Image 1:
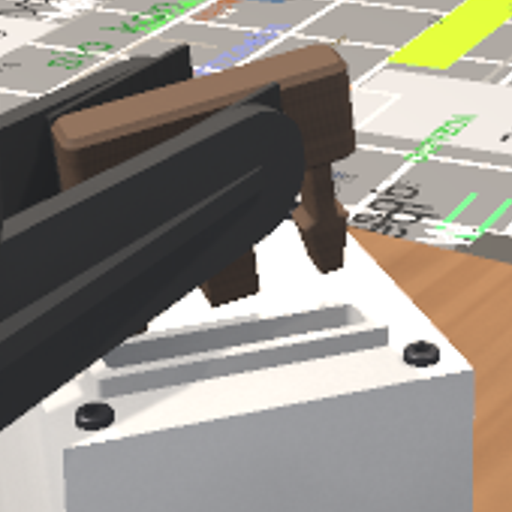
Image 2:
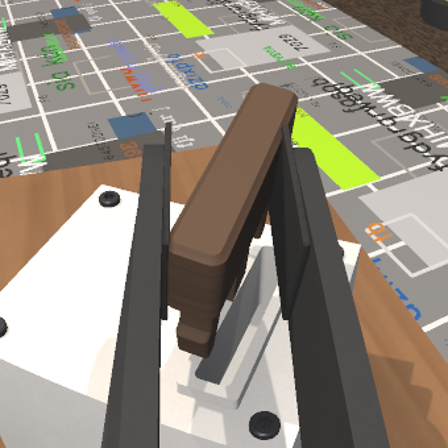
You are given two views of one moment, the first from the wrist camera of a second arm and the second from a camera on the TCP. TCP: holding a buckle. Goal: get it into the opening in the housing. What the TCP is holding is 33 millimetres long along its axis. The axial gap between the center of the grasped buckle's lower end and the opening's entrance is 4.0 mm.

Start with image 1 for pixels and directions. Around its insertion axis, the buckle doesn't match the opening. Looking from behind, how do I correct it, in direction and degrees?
Clockwise by 2°

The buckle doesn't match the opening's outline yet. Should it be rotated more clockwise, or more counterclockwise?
It should be rotated more clockwise.

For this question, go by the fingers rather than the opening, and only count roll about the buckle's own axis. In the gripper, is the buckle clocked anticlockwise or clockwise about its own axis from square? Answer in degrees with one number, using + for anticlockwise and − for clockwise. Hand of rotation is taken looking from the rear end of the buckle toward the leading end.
-23

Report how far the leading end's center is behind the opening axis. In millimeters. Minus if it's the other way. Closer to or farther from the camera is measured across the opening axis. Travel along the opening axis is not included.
5.2

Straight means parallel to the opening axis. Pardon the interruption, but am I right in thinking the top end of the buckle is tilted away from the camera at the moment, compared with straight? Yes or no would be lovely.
No

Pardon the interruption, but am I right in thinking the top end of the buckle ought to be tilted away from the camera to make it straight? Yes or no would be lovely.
Yes
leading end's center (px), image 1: (230,292)
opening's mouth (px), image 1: (234,335)
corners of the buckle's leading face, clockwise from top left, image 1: (112,318), (330,247), (345,267), (124,339)
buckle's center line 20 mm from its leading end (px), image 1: (212,172)
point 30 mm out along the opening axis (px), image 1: (229,133)
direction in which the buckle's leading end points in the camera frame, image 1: [0.09, 0.91, 0.39]
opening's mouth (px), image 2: (248,308)
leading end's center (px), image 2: (224,283)
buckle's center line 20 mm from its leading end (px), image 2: (234,214)
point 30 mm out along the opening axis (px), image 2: (252,180)
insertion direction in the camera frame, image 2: [0.01, 0.89, 0.45]
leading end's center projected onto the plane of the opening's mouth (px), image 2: (224,298)
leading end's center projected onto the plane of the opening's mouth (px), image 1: (230,318)
